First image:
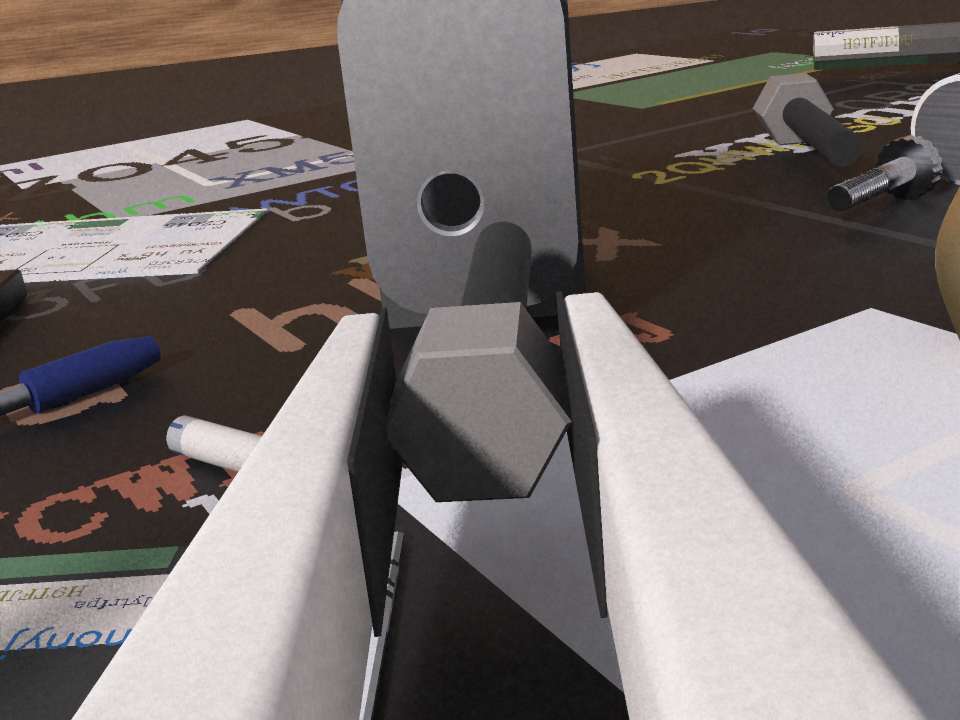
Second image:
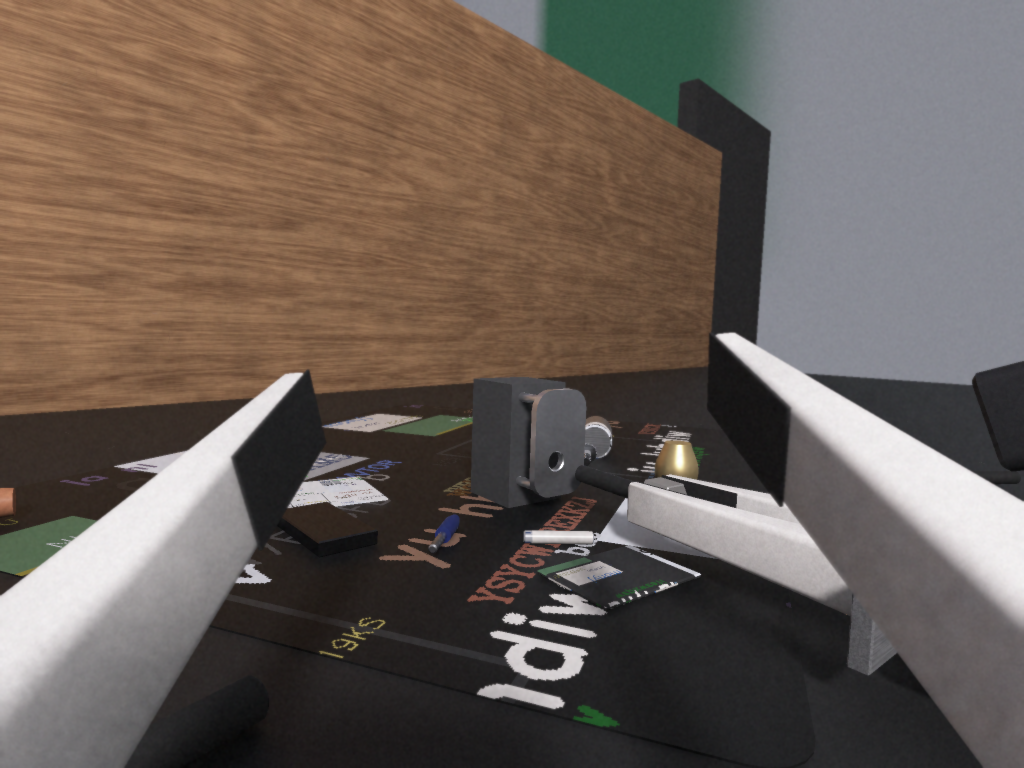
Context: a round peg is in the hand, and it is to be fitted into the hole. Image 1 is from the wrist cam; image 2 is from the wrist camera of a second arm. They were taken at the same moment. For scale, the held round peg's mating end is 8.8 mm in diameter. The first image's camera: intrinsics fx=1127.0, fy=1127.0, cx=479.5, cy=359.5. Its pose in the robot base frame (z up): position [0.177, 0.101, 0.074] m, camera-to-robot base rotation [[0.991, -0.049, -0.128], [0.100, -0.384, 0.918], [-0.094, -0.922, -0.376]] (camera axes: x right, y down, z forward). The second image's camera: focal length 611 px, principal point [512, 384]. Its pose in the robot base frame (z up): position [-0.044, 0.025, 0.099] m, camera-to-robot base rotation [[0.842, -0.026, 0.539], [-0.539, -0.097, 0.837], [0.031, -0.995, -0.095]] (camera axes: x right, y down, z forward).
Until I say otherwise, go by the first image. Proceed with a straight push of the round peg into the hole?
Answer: Not yet. Tilt the round peg's tail end 2° right, pivoting on its tip. Move the round peg 9.1 mm left and 3.5 mm to the near side. Then guide it straight in.
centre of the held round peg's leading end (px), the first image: [503, 248]
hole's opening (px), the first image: [450, 203]
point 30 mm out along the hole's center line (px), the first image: [440, 257]
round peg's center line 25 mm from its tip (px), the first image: [494, 304]
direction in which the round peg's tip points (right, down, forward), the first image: [0.07, -0.39, 0.92]
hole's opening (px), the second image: [556, 461]
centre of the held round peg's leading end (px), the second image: [581, 473]
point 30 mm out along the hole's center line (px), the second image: [596, 473]
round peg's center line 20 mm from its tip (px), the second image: [607, 482]
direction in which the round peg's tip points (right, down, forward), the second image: [-0.57, -0.10, 0.82]
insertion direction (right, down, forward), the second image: [-0.60, -0.09, 0.79]
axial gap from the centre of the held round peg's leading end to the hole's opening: 10.9 mm
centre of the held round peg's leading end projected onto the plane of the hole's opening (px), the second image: [567, 469]
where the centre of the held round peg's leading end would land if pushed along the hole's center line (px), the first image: [503, 229]
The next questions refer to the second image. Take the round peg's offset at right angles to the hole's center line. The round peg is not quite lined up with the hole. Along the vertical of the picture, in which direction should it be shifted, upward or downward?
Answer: Upward
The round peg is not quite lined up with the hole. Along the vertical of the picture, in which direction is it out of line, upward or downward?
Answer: Downward
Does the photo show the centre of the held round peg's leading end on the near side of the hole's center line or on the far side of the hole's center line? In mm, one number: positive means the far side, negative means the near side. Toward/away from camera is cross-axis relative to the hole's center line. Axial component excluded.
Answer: 9.5
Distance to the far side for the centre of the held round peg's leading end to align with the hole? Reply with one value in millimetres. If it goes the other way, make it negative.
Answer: -9.5
